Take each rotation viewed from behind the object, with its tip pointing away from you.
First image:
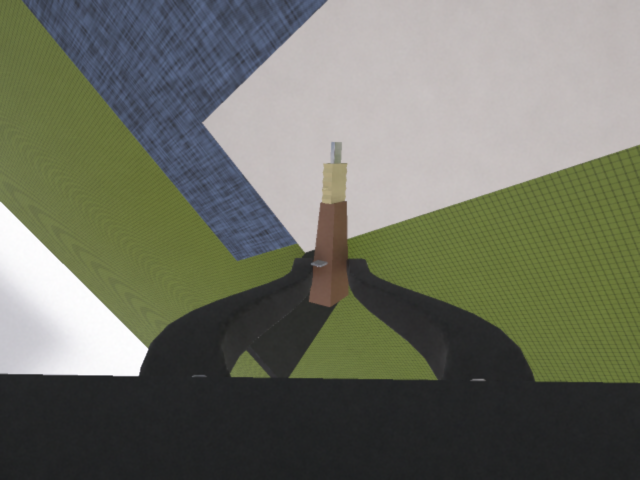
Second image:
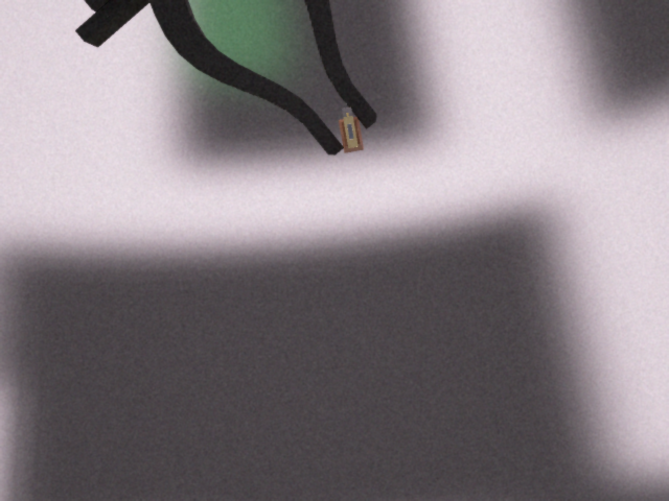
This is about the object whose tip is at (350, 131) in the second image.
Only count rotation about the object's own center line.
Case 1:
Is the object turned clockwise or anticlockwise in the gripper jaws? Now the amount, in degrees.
Anticlockwise, 29.2 degrees
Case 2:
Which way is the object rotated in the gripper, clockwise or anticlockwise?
Anticlockwise
